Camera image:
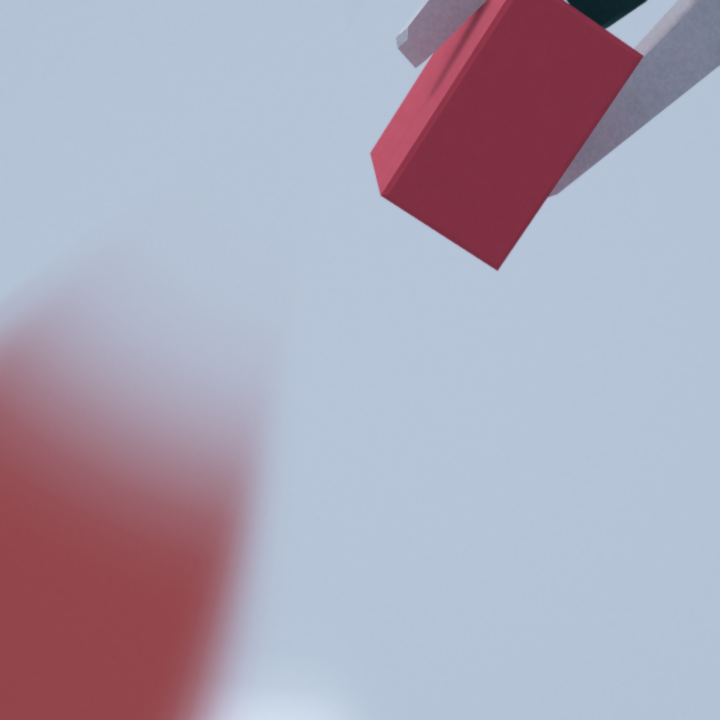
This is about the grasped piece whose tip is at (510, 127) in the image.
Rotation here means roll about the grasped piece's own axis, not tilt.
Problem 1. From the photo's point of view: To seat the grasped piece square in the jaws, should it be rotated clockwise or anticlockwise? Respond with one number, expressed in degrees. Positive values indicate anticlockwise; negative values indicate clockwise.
-14

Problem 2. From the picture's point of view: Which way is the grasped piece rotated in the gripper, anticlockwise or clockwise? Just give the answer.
Anticlockwise
